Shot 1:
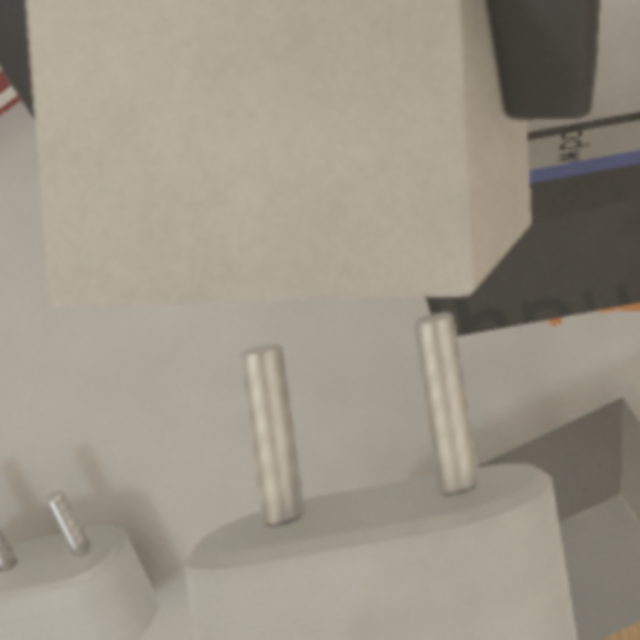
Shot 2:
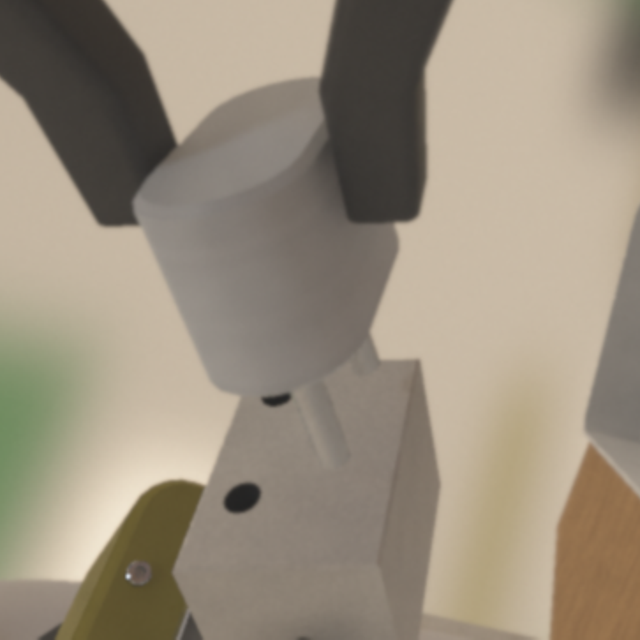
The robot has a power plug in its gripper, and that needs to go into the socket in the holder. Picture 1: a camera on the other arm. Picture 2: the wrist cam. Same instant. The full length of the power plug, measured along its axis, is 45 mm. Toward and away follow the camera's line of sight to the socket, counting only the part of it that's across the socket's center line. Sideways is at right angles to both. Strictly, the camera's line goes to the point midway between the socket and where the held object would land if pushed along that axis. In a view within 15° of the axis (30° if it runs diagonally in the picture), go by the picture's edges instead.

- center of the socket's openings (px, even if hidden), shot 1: (306, 284)
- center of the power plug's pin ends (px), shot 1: (346, 331)
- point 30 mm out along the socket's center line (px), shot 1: (324, 593)
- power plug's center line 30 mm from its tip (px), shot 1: (387, 616)
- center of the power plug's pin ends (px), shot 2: (352, 411)
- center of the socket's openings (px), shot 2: (261, 443)
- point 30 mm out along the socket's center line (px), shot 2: (213, 296)
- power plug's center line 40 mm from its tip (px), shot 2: (262, 165)
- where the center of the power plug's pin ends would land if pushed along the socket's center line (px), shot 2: (362, 454)
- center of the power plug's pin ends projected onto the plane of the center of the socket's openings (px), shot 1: (341, 245)

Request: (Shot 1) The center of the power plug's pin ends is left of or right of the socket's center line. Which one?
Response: right

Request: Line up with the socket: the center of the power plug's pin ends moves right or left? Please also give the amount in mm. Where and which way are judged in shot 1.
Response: left, 3 mm

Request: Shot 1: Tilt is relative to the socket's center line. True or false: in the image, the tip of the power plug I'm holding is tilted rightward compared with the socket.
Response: False

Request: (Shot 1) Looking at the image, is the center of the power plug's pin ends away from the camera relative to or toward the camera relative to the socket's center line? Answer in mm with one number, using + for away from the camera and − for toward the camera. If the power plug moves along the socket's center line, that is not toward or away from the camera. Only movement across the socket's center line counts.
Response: 15

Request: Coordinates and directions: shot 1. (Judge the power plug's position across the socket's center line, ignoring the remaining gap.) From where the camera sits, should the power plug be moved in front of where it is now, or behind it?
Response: in front

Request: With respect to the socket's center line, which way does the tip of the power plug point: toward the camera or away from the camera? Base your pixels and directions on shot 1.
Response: away

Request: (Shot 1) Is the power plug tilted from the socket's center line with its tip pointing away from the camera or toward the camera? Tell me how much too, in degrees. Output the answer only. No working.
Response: away, 11°

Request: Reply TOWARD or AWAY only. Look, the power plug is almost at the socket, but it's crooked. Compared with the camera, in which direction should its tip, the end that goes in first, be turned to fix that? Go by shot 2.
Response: AWAY

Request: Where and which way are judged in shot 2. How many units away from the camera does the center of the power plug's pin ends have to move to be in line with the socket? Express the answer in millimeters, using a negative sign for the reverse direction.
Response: 9
